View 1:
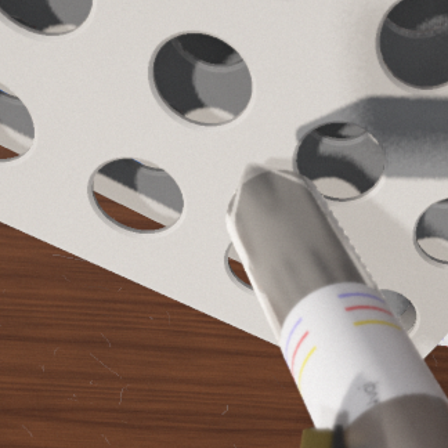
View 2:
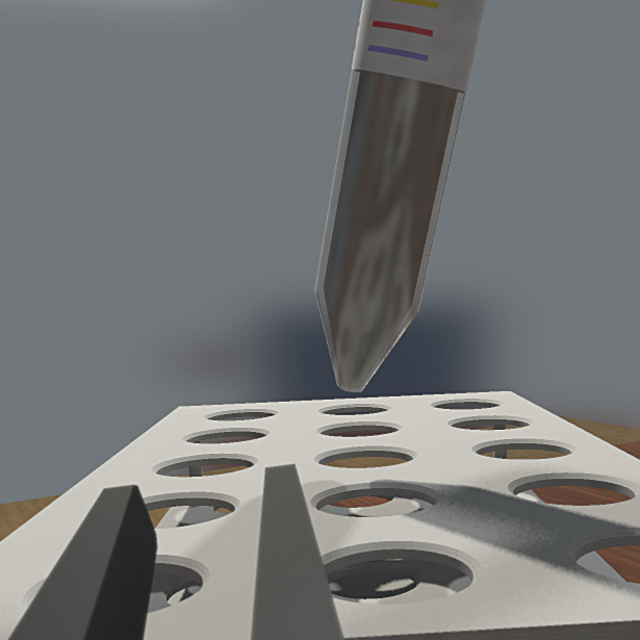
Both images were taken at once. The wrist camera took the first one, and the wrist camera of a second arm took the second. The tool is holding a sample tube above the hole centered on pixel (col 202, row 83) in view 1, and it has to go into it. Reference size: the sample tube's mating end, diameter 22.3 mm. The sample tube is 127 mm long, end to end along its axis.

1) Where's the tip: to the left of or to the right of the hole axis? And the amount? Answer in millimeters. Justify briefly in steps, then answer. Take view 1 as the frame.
Tip at [253, 172], hole at [202, 83]
Gap along the axis ≈ 19.0 mm
Pushed straight in, it lands at [257, 130]
Its miss has a component of 60.9 px to the right
Scale that way ≈ 4.28 px/mm
Offset = 60.9 / 4.28 = 14.2 mm
Final answer: right, 14.2 mm
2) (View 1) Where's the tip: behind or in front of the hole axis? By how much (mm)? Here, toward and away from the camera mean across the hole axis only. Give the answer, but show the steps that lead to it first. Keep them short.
View 1: tip at [253, 172], hole at [202, 83]
View 2: tip at [349, 387], hole at [365, 456]
Let g be the gap along the axis, d the offset away from view 1's camera, and s the offset to the right in view 1
s ≈ 14.2 mm
In view 1 it looks 15.8 mm out along the axis: 0.47 g + 0.88 d - 0.06 s = 15.8
In view 2 it looks 15.2 mm out along the axis: 0.98 g - 0.08 d - 0.2 s = 15.2
Solving: g = 19.1 mm, d = 8.7 mm
Final answer: behind, 8.7 mm
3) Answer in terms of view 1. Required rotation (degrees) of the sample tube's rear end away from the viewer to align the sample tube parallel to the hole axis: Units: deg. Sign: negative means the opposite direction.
8
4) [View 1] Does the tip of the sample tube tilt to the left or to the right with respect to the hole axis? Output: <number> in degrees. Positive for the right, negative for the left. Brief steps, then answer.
Tip at [253, 172]
50 mm back along its center line: [317, 293]
If it were straight, that would be at [239, 311]
The difference has a component of 73.2 px to the right
At about 5.1 px/mm, that's 73.2 / 5.1 = 14.4 mm
Its rear end leans asin(14.4 / 50) = 17° that way, so its tip points to the left
Final answer: -17
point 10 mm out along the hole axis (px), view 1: [198, 104]
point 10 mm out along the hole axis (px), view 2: [364, 415]
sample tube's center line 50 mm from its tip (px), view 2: [395, 151]
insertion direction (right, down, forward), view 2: [0.04, 0.99, 0.14]
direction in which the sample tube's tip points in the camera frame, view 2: [-0.19, 0.92, 0.35]
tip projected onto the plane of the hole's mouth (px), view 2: [353, 472]
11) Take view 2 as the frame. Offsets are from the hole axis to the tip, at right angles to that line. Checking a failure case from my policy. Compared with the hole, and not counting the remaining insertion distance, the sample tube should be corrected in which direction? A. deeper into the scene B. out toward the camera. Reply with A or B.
A
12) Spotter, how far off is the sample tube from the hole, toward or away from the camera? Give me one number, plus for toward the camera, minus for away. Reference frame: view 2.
+16.4 mm
